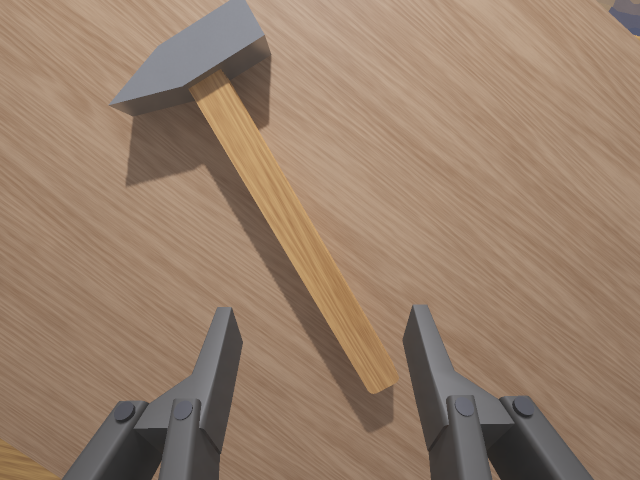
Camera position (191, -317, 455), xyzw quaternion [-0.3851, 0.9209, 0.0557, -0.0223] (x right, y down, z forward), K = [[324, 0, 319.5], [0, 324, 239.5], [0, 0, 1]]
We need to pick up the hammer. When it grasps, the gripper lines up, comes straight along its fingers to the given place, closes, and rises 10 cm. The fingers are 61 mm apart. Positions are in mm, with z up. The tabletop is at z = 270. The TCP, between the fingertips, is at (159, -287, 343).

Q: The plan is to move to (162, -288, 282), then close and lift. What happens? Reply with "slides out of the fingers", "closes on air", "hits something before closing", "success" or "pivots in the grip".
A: pivots in the grip
